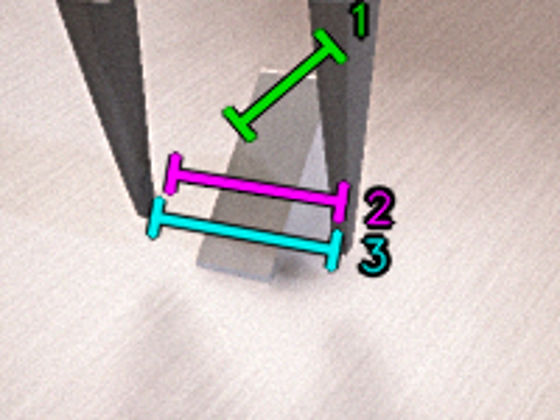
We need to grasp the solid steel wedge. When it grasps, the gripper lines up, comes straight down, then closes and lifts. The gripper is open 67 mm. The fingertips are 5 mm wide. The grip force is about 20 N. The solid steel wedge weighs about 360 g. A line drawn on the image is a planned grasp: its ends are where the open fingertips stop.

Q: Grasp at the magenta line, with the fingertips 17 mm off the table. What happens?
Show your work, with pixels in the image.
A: Open fingertips: [172, 173] and [341, 201]
Way in: clear.
The fingers overlap it by 12 mm from their tips.
Width at the pads: 28 mm
Once gripped, the pads press on it about 5° from head-on.
Weight: about 360 g
Center of mass: [278, 178], 8 mm horizontally from the middle of where it's gripped
The pads can hold that.
Answer: It's held firmly, and lifts cleanly.
